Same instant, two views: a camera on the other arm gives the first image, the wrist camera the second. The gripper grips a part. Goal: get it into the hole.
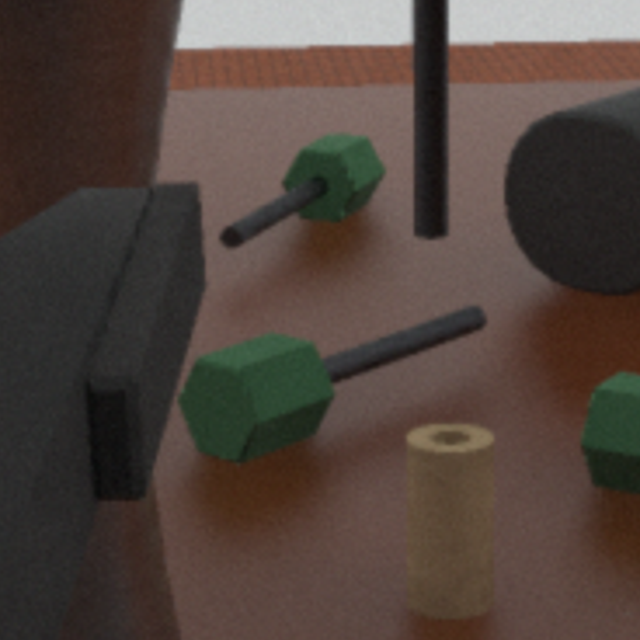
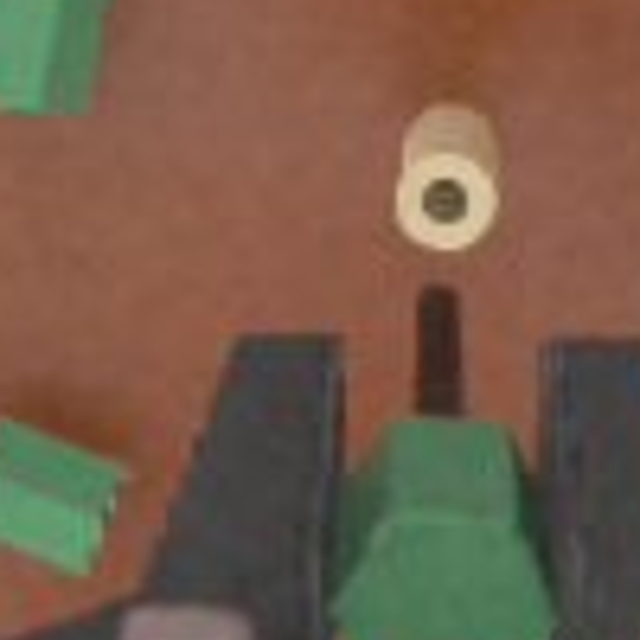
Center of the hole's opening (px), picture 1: (450, 437)
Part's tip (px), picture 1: (431, 234)
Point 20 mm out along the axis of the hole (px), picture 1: (450, 277)
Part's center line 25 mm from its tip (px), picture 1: (431, 29)
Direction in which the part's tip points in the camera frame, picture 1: [0.00, 0.98, 0.21]
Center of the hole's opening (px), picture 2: (445, 201)
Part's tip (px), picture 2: (437, 304)
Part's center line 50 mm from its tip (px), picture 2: (441, 540)
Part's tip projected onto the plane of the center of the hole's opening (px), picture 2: (445, 223)
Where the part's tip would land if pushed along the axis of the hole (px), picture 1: (431, 435)
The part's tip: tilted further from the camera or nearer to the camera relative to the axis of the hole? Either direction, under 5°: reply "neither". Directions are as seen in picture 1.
neither
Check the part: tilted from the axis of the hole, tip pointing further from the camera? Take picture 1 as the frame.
Yes
